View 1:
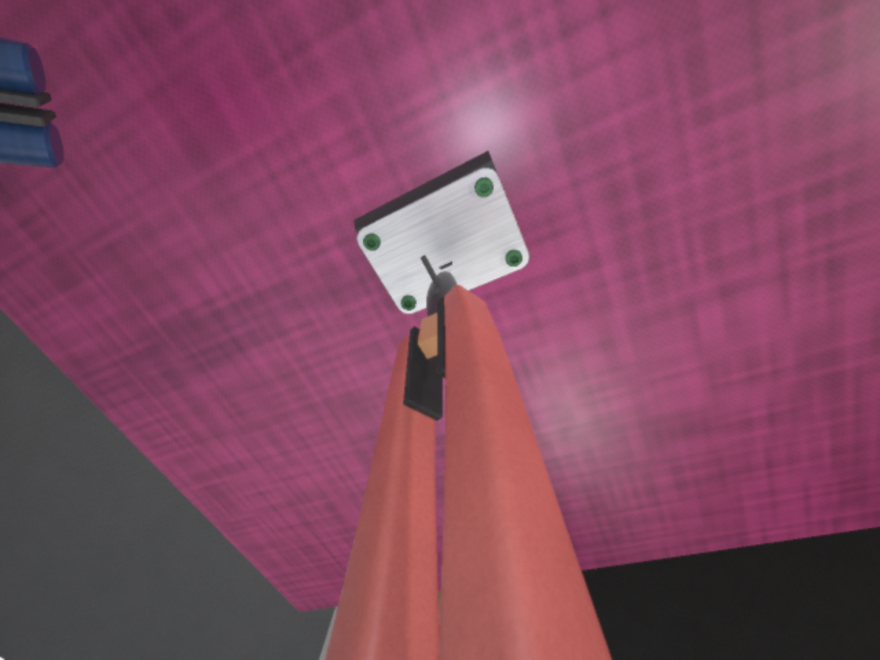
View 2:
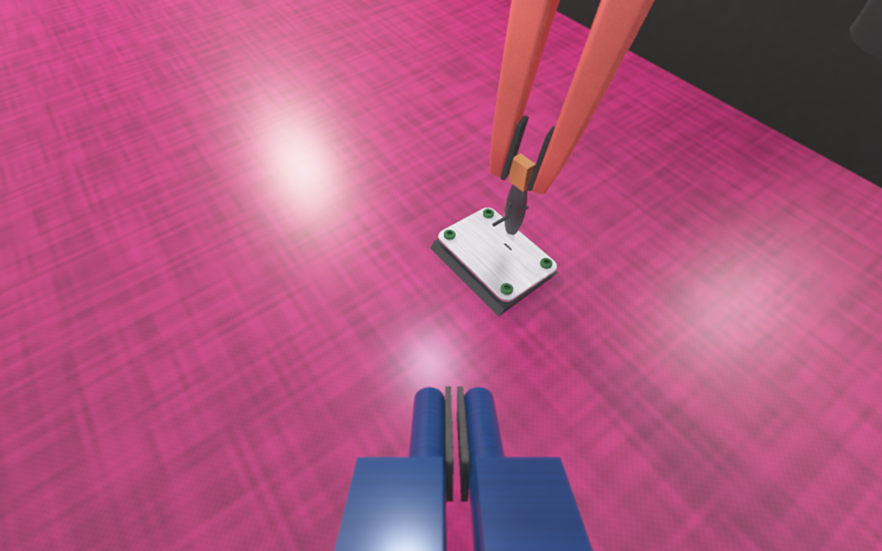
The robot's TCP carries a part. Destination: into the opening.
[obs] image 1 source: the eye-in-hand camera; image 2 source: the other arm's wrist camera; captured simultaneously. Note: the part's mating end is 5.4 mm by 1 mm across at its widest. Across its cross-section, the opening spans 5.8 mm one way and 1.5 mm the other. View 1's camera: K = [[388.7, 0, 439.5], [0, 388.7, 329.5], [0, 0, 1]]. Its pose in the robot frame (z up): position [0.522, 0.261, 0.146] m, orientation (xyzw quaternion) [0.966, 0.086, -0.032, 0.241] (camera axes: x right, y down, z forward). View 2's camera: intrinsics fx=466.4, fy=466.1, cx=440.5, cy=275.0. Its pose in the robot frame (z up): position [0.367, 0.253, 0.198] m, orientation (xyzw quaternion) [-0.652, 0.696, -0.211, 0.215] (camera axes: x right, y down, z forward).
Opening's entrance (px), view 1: [445, 265]
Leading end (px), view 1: [444, 273]
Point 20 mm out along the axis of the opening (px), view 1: [442, 290]
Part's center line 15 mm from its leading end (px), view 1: [443, 290]
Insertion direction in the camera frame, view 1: [0.06, -0.54, 0.84]
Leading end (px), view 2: [510, 237]
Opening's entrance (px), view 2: [508, 246]
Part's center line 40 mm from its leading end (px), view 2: [521, 175]
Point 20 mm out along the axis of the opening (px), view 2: [514, 219]
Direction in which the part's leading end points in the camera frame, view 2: [-0.01, 0.63, 0.78]
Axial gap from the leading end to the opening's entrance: 7 mm
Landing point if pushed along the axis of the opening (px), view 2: [507, 246]
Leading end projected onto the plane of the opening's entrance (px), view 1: [445, 265]

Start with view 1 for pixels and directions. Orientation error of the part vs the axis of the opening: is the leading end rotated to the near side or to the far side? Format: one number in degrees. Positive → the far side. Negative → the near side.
2

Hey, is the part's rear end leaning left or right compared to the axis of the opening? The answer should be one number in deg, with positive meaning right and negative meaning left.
1

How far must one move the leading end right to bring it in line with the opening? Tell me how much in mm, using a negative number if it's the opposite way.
0
